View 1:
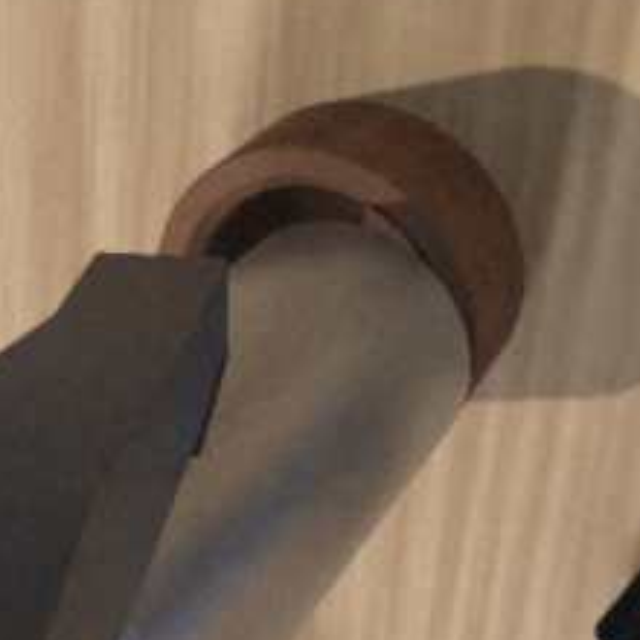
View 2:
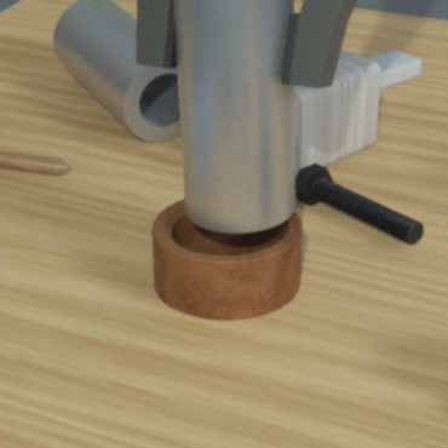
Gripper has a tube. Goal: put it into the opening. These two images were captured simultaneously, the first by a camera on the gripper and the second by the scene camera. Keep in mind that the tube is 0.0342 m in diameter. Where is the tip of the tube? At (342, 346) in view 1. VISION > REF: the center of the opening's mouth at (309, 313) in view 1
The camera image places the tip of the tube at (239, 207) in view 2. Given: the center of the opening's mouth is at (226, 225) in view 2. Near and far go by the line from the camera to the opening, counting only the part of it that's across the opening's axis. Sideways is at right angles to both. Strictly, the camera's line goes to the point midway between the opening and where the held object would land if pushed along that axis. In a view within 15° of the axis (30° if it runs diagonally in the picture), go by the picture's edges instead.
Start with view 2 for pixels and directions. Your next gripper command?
Move the tube 4.0 mm left and 5.1 mm toward the camera. Then guide it straight in.
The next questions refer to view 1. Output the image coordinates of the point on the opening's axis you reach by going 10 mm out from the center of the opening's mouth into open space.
(278, 345)
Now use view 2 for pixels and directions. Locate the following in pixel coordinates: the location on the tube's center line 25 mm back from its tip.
(237, 133)
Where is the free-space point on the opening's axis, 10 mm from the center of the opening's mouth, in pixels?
(226, 196)
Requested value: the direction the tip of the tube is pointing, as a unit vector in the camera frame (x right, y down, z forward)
[0.10, 0.83, 0.54]
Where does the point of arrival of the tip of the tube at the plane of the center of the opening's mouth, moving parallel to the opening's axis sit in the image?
(239, 217)
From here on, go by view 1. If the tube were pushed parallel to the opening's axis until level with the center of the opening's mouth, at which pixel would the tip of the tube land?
(353, 335)
